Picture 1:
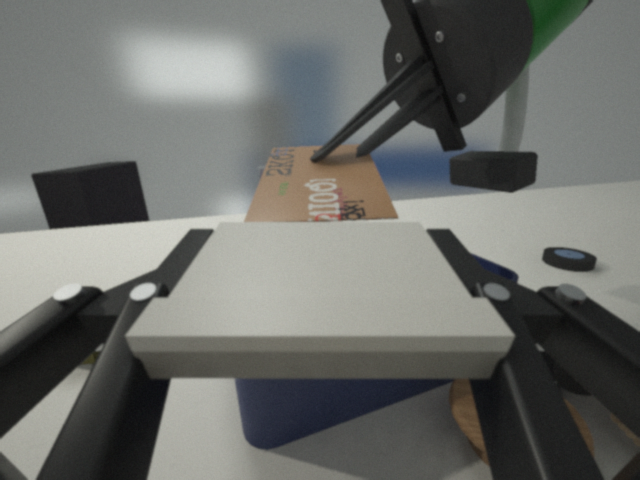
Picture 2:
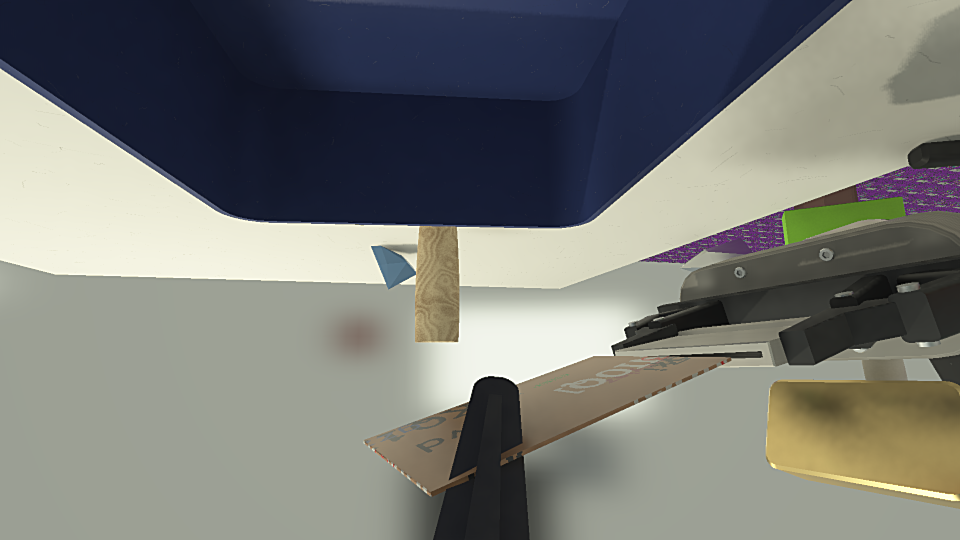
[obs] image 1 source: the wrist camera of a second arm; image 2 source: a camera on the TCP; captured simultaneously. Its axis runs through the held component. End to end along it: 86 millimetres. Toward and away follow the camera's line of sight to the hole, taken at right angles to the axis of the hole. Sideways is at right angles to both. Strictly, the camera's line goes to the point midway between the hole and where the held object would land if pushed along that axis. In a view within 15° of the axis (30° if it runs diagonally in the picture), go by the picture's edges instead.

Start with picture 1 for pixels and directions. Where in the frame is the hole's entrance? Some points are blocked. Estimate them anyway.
[319, 231]
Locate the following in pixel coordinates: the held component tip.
[320, 221]
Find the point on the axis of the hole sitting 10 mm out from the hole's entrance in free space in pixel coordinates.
[319, 218]
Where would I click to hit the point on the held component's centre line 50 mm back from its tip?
[319, 168]
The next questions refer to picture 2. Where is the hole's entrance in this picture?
[680, 357]
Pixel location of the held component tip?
[652, 357]
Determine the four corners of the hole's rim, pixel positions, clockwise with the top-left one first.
[621, 357], [759, 351], [761, 357], [622, 362]
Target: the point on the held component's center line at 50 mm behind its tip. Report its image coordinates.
[520, 410]
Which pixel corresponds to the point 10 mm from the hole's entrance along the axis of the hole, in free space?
[658, 363]
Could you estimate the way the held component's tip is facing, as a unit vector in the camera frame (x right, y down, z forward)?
[0.87, -0.19, 0.46]
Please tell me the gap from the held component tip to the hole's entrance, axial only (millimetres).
12 mm
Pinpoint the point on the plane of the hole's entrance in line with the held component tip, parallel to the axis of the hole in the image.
[679, 350]
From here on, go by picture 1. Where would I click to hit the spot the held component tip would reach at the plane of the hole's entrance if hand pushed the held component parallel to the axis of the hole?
[320, 238]
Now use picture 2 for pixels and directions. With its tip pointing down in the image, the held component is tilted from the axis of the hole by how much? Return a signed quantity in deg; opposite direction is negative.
-5
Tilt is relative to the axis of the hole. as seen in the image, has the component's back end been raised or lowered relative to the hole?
it's been lowered.
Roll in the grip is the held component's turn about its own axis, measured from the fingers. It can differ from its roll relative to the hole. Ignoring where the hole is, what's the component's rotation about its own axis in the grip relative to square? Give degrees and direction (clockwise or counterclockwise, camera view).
30° counterclockwise
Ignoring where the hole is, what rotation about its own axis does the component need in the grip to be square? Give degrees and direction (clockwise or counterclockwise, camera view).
30° clockwise
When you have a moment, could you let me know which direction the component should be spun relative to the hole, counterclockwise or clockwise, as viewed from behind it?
Counterclockwise
